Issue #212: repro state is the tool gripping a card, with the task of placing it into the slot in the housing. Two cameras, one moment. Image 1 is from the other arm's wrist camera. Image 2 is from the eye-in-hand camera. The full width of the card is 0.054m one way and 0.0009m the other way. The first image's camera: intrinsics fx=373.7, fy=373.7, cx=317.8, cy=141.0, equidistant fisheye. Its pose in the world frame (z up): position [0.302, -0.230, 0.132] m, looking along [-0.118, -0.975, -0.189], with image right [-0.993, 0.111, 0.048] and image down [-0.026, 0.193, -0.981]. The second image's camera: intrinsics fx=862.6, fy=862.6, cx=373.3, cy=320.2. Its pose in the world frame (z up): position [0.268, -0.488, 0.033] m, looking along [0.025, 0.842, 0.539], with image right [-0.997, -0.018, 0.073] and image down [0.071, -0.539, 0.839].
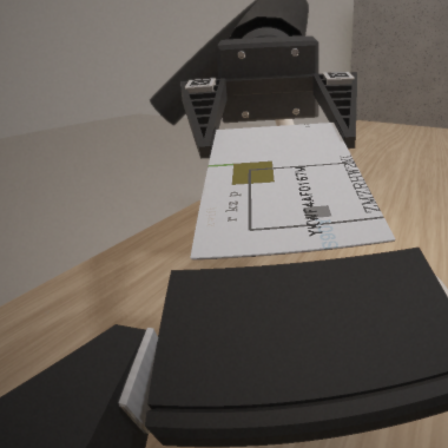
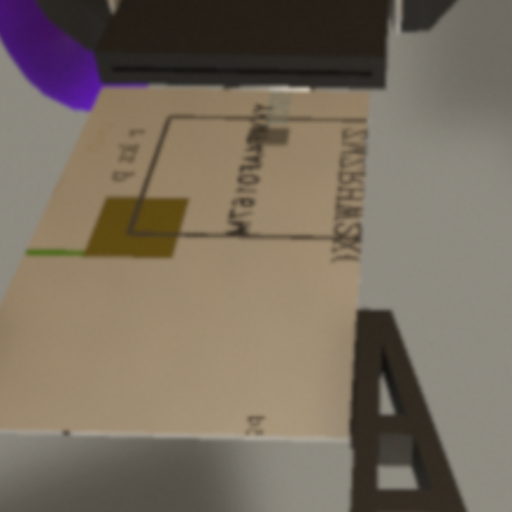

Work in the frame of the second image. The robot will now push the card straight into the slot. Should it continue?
Yes. It's lined up and straight, so guide it straight in.

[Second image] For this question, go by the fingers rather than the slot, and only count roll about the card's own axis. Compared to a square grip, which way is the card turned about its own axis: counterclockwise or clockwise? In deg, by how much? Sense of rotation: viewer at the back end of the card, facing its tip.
0 degrees
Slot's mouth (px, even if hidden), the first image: [298, 273]
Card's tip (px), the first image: [294, 252]
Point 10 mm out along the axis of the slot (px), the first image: [293, 247]
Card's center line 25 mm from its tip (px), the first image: [286, 200]
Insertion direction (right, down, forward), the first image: [0.16, 0.41, -0.90]
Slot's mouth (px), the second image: [241, 71]
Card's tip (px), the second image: [236, 90]
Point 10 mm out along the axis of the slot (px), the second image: [234, 96]
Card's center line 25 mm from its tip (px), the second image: [217, 163]
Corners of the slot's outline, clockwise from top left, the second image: [115, 66], [366, 70], [366, 76], [117, 71]
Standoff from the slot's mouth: 7.7 mm
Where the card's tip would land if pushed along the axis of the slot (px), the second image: [241, 71]
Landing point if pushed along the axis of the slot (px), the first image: [298, 273]
